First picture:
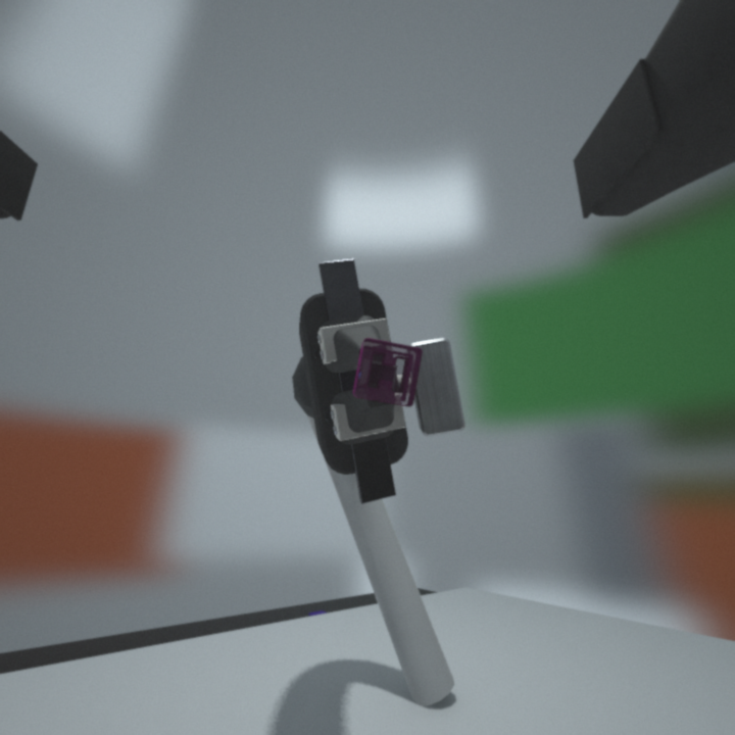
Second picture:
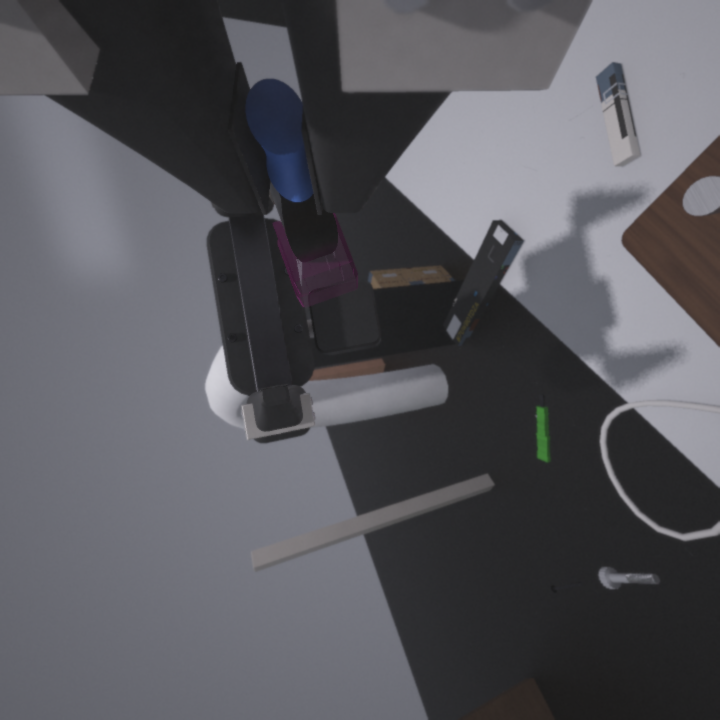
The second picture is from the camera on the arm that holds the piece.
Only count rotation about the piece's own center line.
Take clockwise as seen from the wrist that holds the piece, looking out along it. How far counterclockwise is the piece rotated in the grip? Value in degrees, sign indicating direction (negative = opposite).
21
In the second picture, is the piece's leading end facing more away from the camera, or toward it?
away
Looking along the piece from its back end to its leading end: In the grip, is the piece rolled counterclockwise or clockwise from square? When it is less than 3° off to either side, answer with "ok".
counterclockwise
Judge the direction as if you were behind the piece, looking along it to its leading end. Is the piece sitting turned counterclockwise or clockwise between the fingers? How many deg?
counterclockwise, 21°
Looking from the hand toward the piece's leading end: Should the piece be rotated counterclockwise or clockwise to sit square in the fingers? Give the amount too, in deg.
clockwise, 21°
